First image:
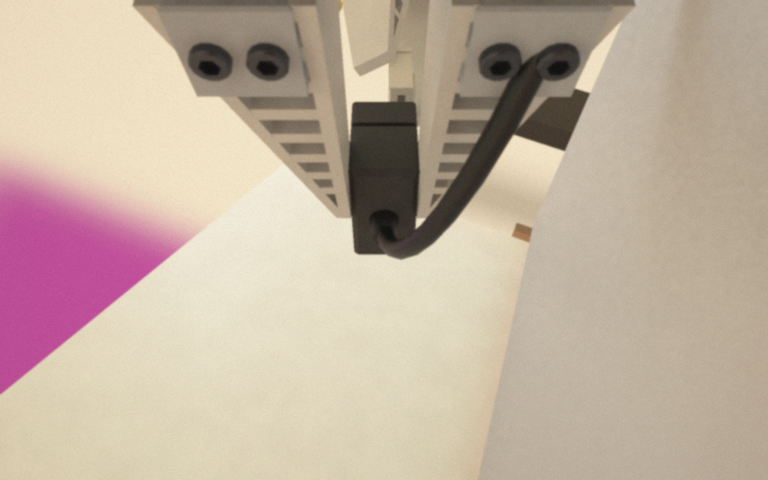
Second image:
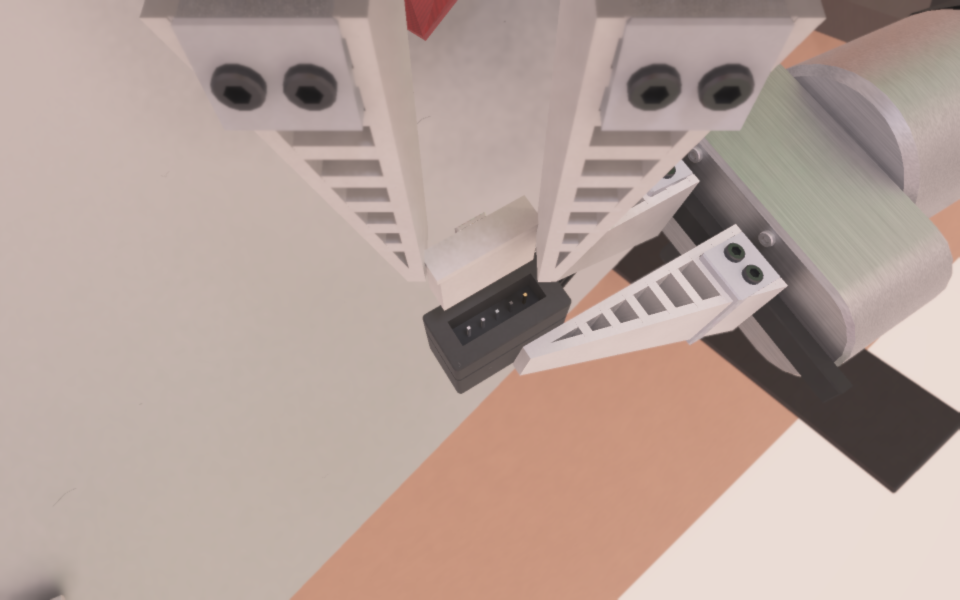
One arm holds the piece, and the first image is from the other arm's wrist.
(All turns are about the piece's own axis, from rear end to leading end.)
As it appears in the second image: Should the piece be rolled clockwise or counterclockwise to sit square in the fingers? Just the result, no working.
Clockwise
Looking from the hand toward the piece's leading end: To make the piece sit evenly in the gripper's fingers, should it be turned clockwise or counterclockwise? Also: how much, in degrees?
32° clockwise
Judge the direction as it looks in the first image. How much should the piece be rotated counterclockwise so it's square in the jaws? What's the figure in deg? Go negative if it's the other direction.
32
